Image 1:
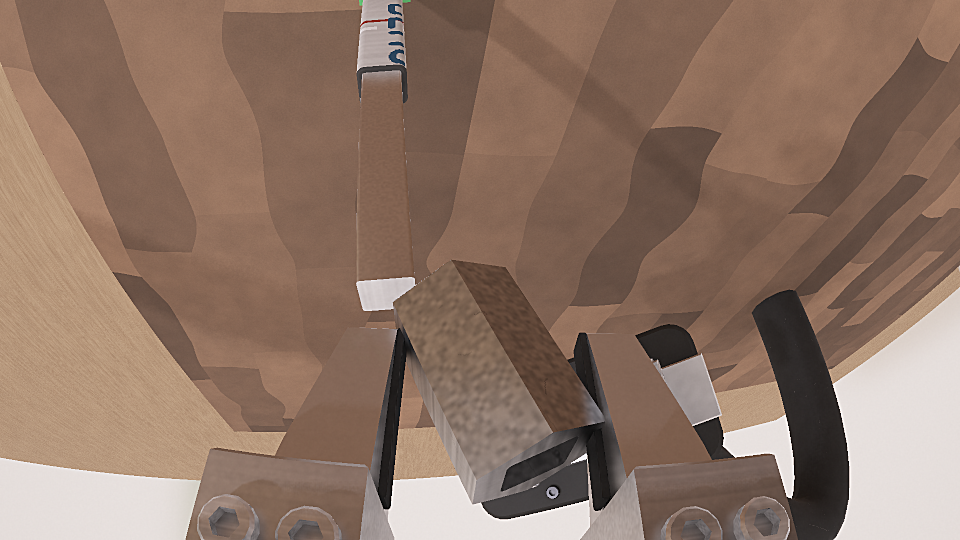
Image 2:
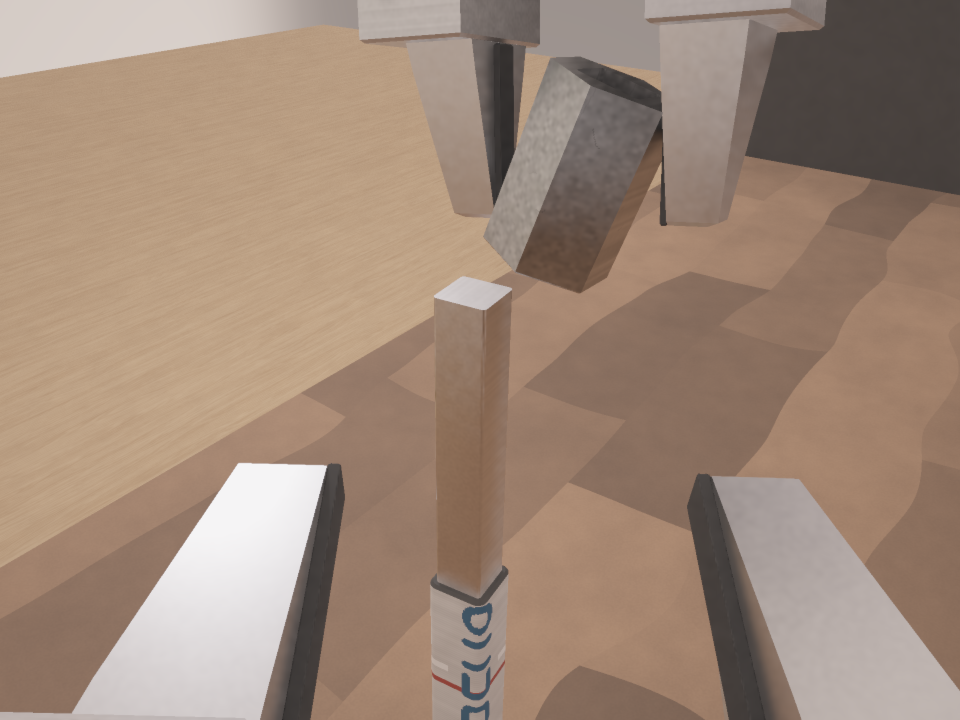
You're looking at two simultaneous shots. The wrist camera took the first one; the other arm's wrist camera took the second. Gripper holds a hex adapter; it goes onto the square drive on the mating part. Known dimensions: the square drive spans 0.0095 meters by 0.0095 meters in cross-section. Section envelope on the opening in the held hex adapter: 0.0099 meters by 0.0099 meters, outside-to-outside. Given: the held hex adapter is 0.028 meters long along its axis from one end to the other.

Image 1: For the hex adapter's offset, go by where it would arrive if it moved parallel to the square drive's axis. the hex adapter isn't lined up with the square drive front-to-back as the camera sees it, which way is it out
forward, toward the camera
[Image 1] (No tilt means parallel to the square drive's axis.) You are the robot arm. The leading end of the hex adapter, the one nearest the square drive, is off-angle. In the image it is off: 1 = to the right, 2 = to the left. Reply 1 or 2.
2
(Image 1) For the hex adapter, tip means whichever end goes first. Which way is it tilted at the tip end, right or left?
left
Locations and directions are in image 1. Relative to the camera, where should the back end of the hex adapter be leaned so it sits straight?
Away from the camera
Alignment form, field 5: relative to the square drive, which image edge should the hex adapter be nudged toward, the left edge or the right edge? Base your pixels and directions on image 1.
Left edge
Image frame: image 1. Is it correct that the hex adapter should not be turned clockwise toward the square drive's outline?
Yes
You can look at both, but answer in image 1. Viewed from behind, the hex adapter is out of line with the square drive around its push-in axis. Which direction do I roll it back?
Counterclockwise
